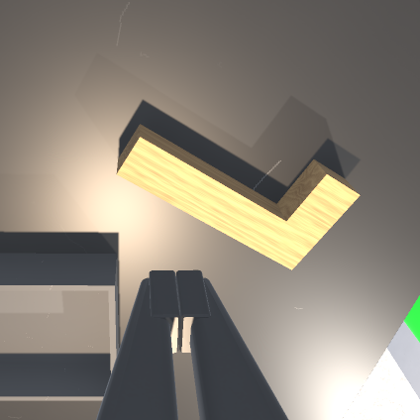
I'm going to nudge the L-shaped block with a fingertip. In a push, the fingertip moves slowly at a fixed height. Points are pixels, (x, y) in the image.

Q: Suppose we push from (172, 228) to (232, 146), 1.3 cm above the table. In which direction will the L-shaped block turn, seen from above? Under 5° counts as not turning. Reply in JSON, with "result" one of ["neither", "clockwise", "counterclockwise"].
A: {"result": "clockwise"}
